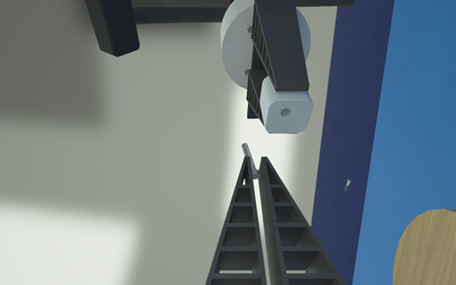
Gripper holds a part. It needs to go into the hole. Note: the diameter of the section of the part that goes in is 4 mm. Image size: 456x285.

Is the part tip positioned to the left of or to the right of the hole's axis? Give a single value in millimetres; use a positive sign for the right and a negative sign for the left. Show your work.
Tip at (244, 144), hole at (285, 112)
Gap along the axis ≈ 0.4 mm
Pushed straight in, it lands at (244, 144)
Its miss has a component of 46.4 px to the left
Scale that way ≈ 1.77 px/mm
Offset = 46.4 / 1.77 = 26.2 mm
=> -26.2

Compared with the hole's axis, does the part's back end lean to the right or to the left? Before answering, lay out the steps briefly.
Tip at (244, 144)
20 mm back along its center line: (252, 168)
If it were straight, that would be at (247, 169)
The difference has a component of 5.6 px to the right
At about 1.8 px/mm, that's 5.6 / 1.8 = 3.1 mm
Its back end leans asin(3.1 / 20) = 9° that way, so its tip points to the left
=> right

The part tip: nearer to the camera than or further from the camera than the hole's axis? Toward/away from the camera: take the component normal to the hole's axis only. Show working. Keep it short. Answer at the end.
Tip at (244, 144), hole at (285, 112)
Gap along the axis ≈ 0.4 mm
Pushed straight in, it lands at (244, 144)
Its miss has a component of 22.8 px further from the camera
Scale that way ≈ 1.3 px/mm
Offset = 22.8 / 1.3 = 17.5 mm
=> further

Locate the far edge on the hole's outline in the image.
(286, 116)

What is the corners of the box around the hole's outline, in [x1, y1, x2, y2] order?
[280, 108, 290, 116]

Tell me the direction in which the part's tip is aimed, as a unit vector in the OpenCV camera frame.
[-0.15, -0.72, 0.68]
